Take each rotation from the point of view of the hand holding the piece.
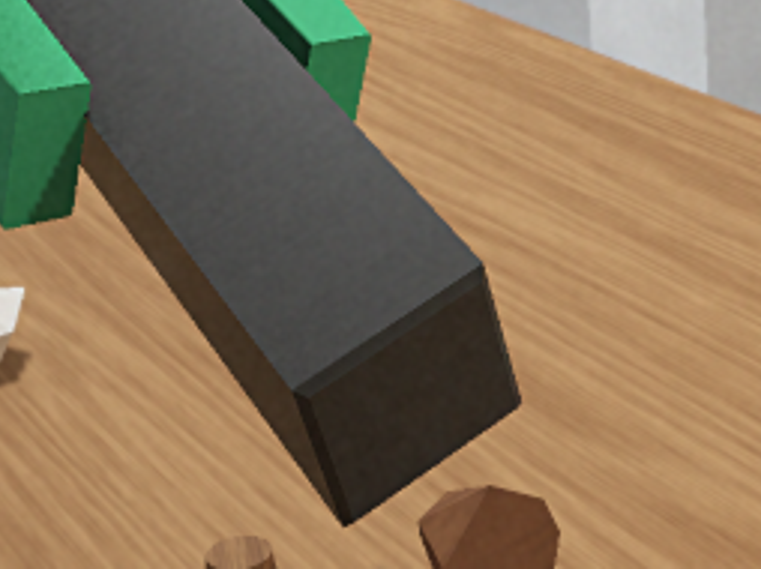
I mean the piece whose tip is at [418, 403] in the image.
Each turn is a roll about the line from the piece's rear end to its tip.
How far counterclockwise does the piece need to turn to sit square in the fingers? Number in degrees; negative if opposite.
25.4
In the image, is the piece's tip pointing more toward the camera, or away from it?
Toward
